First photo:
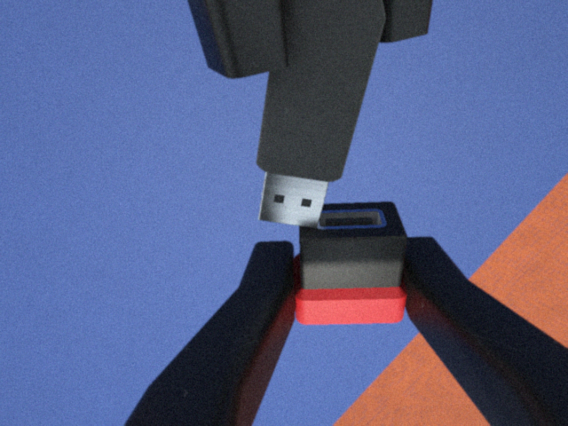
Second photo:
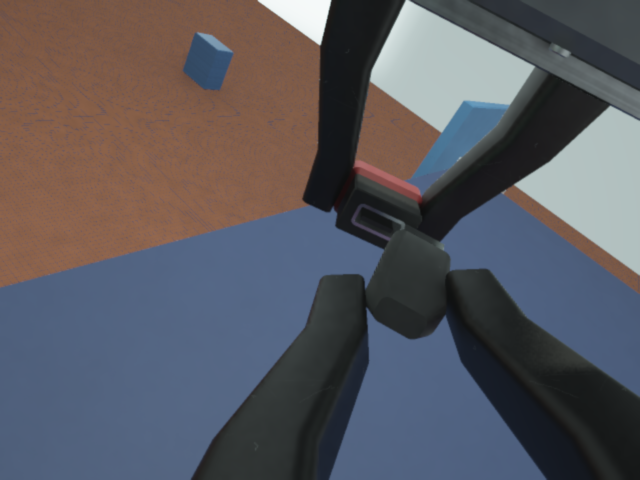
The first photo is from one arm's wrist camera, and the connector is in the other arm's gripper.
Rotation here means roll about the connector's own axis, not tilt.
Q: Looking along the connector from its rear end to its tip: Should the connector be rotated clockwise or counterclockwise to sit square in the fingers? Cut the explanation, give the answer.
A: Counterclockwise

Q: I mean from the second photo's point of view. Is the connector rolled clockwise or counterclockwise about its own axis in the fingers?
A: Clockwise

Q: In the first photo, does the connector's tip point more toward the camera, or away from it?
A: Away

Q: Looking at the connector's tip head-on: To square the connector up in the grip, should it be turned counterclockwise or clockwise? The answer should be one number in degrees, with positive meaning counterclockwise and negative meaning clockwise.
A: -29

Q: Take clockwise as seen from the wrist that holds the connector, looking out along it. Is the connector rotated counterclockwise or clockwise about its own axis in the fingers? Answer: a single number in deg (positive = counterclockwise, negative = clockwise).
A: -29
